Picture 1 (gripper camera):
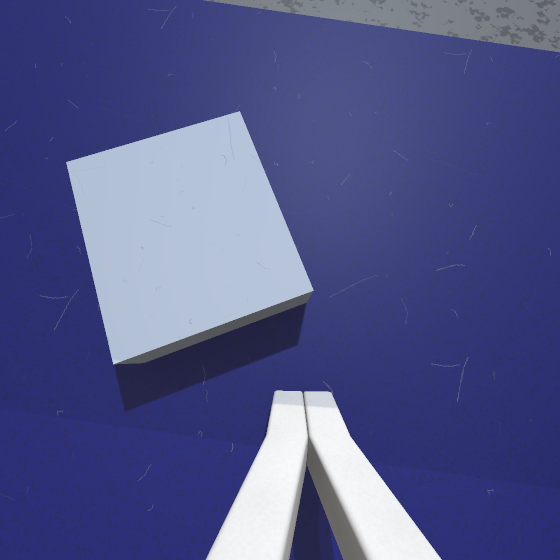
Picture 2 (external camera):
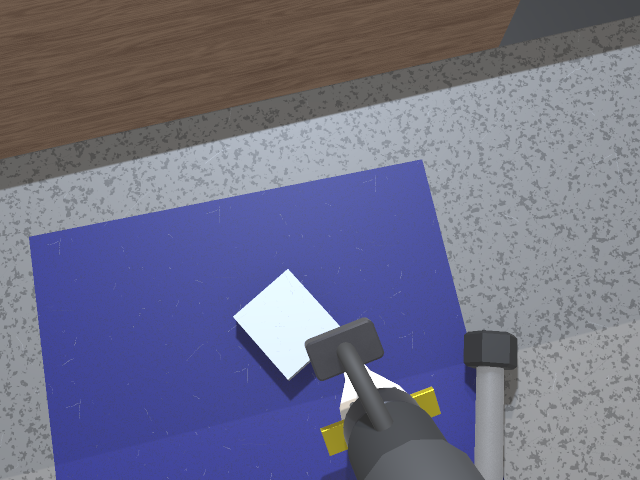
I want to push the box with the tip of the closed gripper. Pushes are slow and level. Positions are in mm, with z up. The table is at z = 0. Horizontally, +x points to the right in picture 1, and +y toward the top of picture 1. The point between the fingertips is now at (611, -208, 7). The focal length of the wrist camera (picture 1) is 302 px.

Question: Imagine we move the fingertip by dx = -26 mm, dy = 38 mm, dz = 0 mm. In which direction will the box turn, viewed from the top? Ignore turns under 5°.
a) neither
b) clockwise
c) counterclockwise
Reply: a

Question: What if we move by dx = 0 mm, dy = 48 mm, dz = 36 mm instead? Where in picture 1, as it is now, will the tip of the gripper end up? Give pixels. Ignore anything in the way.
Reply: (311, 234)

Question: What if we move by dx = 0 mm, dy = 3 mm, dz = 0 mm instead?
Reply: (302, 396)
